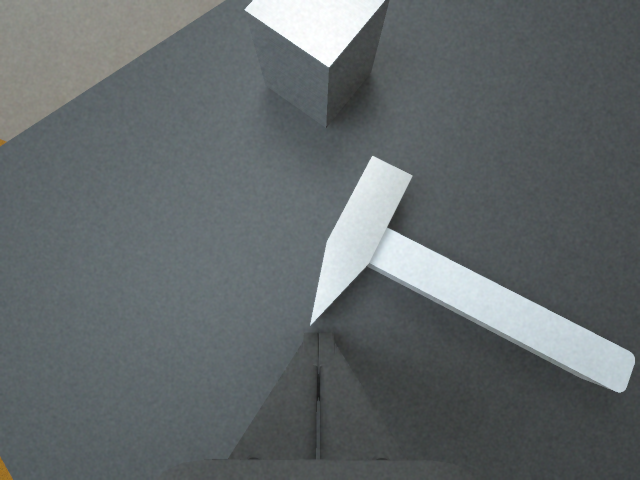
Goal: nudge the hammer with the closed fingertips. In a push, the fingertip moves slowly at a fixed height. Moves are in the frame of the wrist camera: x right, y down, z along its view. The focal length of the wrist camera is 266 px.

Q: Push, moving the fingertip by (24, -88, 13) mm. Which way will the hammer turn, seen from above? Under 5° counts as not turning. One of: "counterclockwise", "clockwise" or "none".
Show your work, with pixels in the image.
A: The push goes from (318, 347) to (354, 213).
In the image, it goes mostly up.
The center of mass is at (369, 237).
The push's line passes left of the center of mass.
Pushing up, left of the center of mass, turns it clockwise.
Answer: clockwise
